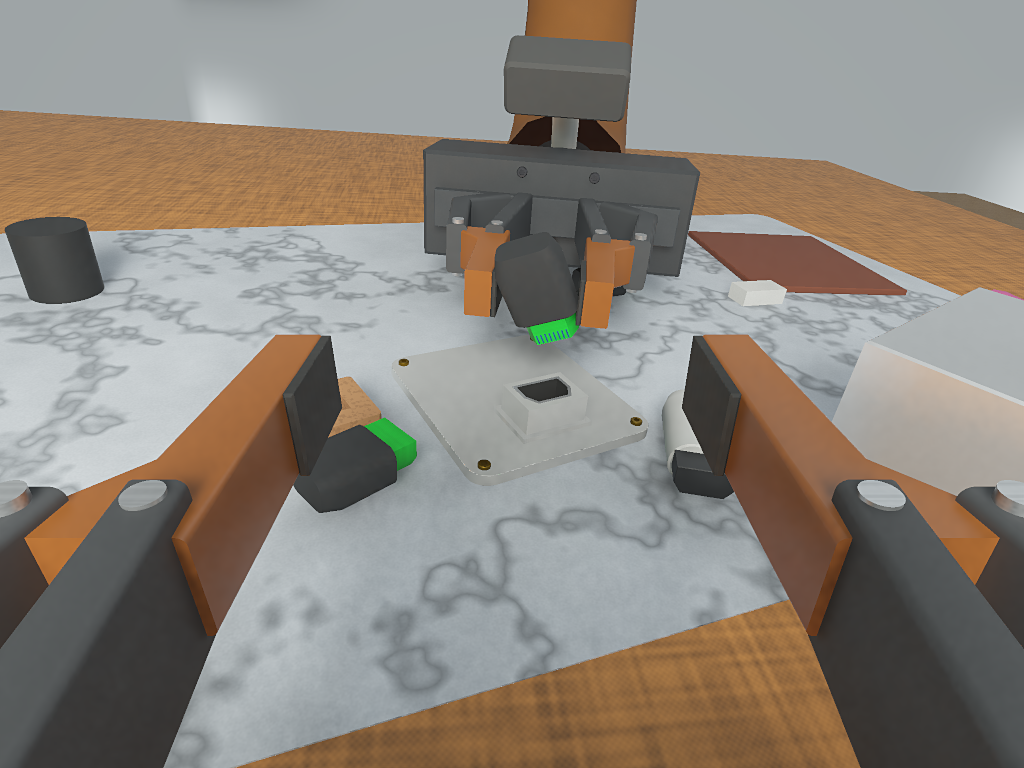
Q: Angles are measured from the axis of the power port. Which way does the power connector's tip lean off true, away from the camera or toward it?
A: Away

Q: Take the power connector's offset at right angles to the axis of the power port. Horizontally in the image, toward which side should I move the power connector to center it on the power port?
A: The left.

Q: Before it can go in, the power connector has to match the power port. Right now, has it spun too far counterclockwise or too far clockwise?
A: clockwise

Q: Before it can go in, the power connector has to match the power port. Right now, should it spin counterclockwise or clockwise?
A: counterclockwise

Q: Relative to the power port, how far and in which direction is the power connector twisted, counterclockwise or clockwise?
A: It's twisted 36° clockwise.

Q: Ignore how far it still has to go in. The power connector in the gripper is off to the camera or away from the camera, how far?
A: Away from the camera, 2.2 mm.

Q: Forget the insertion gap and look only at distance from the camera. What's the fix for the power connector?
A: Move it toward the camera.

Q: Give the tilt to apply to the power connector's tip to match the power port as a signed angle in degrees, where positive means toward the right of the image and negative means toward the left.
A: -23°

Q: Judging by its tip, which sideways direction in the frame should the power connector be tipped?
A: Left

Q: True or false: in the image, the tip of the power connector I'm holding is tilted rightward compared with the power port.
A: True
